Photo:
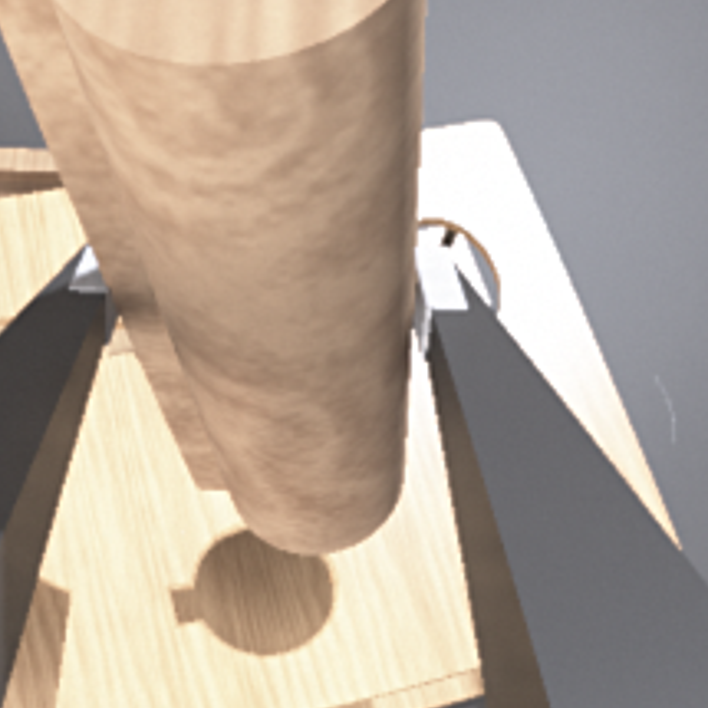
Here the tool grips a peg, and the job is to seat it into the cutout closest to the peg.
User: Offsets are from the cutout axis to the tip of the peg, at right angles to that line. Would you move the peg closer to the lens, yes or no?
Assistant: Yes

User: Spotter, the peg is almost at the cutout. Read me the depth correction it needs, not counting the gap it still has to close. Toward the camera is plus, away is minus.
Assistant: +4.5 mm

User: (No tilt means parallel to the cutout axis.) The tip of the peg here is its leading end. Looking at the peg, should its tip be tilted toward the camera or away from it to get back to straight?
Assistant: toward

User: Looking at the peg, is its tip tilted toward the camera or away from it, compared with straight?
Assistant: away

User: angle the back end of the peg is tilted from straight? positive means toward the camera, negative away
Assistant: +4°

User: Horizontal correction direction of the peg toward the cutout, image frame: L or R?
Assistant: L

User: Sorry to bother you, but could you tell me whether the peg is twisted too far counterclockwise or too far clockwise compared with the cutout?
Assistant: Clockwise

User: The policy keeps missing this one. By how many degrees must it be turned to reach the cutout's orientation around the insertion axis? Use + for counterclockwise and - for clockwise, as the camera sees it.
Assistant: 17°

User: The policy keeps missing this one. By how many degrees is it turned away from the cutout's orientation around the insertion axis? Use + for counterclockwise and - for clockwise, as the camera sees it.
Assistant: -17°

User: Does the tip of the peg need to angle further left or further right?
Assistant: Further left
